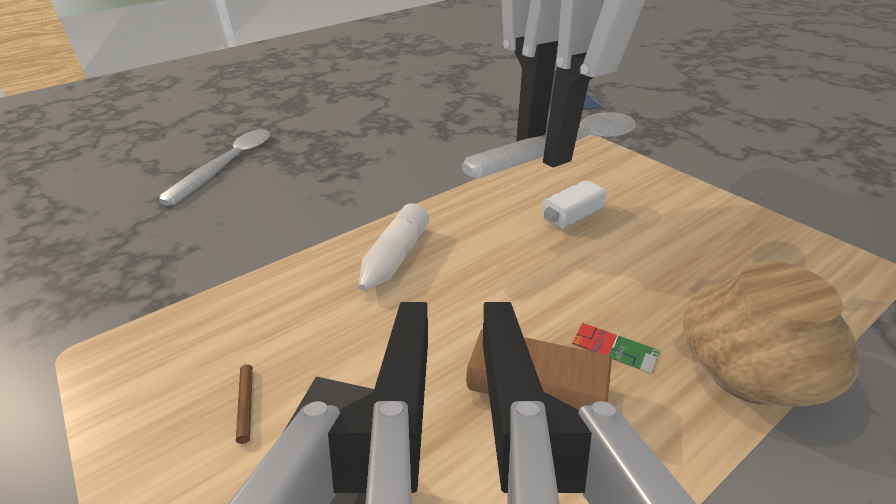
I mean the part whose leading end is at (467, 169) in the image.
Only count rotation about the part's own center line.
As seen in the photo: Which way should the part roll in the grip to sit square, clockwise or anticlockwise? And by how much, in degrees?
4° anticlockwise

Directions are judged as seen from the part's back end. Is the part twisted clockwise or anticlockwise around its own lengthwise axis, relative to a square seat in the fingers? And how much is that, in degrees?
4° anticlockwise
